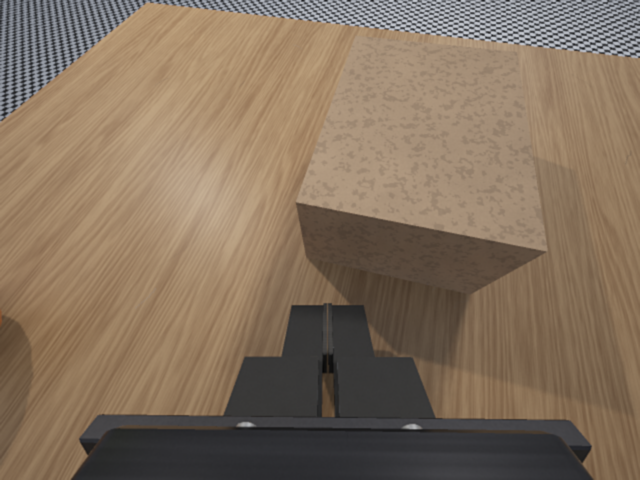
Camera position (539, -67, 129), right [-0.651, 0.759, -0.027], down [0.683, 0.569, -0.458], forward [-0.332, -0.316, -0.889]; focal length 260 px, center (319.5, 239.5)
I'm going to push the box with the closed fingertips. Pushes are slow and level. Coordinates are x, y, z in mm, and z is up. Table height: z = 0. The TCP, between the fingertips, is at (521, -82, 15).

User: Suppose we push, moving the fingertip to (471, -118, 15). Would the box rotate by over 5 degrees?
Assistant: Yes

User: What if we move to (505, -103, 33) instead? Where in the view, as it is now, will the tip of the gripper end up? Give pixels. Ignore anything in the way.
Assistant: (312, 240)

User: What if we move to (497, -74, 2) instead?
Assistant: (370, 291)

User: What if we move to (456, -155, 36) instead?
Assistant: (300, 118)

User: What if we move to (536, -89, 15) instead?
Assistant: (290, 327)
